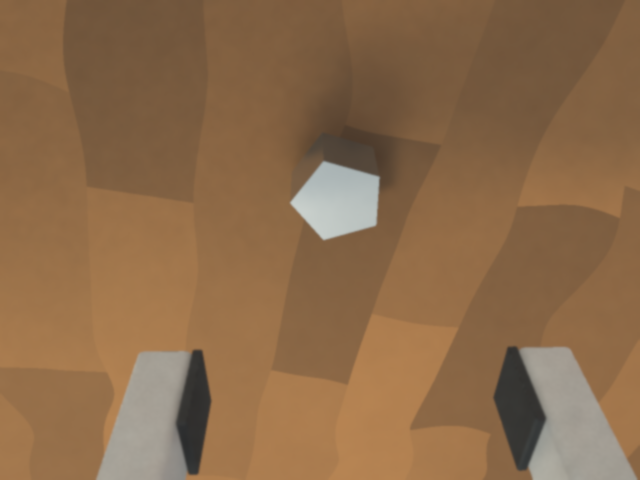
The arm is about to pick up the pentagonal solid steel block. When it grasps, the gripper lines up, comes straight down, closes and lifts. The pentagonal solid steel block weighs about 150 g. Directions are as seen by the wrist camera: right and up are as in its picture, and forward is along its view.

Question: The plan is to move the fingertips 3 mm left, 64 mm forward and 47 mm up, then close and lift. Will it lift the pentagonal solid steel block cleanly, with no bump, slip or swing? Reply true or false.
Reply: false
